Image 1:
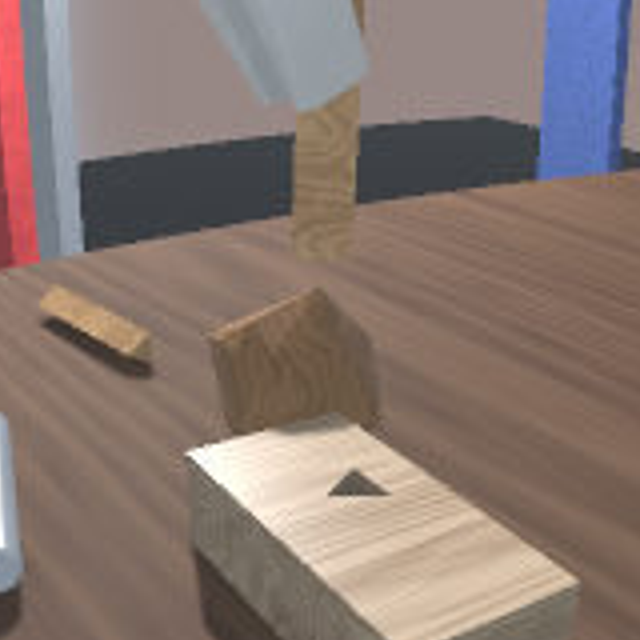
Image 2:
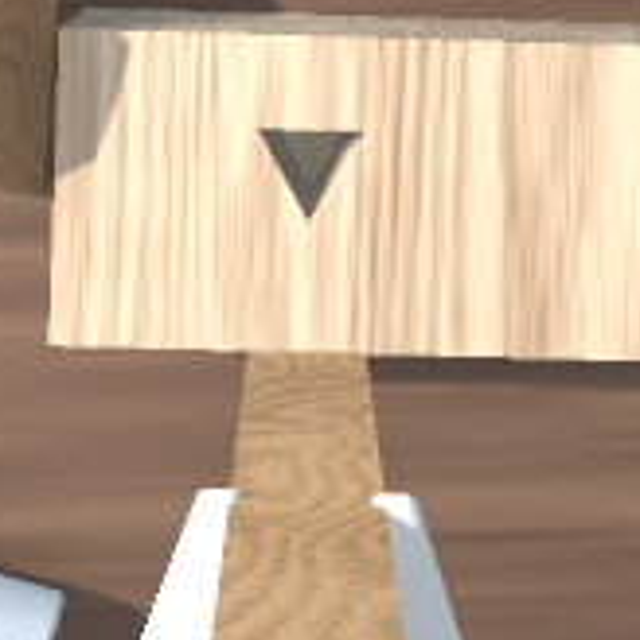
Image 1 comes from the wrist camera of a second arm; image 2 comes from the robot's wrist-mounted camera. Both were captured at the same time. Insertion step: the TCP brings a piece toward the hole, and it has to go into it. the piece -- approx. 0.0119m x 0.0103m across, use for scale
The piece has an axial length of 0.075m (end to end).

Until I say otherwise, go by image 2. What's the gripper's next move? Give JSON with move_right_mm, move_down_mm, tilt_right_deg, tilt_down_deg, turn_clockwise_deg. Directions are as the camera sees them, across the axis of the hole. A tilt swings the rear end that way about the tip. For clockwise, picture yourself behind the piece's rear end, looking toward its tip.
{"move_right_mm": 0.3, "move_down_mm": -10.7, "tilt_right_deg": -1, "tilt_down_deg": 2, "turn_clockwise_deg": 0}
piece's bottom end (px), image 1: (320, 255)
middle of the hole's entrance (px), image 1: (357, 486)
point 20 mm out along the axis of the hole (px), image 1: (360, 406)
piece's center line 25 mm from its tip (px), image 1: (325, 132)
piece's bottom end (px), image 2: (305, 385)
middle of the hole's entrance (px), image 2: (311, 161)
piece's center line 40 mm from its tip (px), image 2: (306, 559)
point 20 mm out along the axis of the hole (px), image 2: (310, 195)
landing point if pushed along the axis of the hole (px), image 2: (309, 238)
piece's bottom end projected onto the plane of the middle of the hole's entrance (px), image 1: (317, 498)
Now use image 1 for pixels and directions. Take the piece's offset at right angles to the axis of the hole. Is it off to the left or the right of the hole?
left
